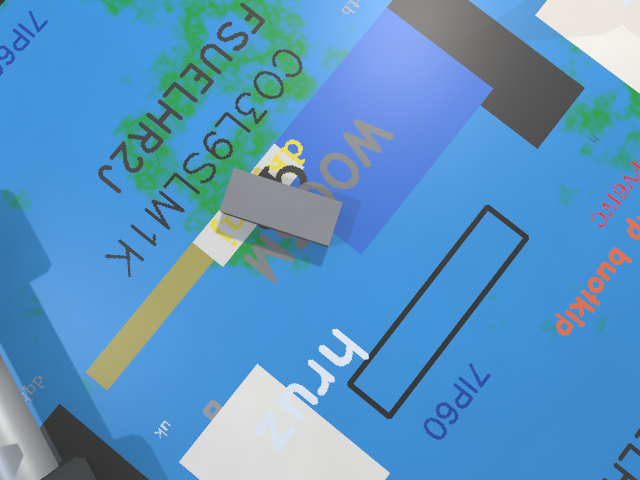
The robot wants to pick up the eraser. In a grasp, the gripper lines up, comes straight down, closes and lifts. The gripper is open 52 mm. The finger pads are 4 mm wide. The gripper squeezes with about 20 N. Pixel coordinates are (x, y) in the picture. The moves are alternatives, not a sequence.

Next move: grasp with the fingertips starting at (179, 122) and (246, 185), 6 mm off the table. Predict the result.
A finger hits the eraser on the way in.

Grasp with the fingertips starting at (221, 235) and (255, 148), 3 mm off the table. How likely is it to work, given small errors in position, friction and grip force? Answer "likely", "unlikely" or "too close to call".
likely

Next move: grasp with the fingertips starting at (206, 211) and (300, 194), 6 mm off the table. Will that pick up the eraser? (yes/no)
no

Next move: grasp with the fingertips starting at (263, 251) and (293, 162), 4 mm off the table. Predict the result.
It's held firmly, and lifts cleanly.

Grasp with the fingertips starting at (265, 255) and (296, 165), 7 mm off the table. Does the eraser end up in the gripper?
Yes

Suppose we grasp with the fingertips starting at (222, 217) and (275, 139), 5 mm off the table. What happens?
It's held firmly, and lifts cleanly.

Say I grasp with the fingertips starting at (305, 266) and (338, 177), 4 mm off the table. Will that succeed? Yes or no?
Yes

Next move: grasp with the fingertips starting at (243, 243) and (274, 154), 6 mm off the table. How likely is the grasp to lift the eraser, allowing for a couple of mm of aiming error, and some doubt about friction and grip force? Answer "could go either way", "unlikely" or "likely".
likely
